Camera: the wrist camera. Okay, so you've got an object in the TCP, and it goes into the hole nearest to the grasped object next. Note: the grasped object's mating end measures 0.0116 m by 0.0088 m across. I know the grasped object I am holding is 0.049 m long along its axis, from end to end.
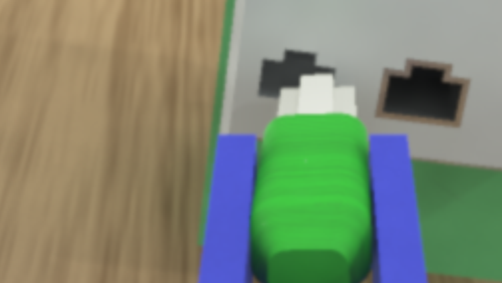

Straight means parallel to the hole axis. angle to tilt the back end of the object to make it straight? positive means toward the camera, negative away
-5°
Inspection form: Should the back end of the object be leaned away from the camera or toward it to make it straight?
The back end should be leaned 5° away from the camera.
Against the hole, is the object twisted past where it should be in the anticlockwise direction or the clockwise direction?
anticlockwise
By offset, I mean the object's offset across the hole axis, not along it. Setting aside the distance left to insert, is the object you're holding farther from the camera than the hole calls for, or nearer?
Farther
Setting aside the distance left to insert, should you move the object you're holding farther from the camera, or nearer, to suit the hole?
Nearer
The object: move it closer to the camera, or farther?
Closer
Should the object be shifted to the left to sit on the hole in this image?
Yes
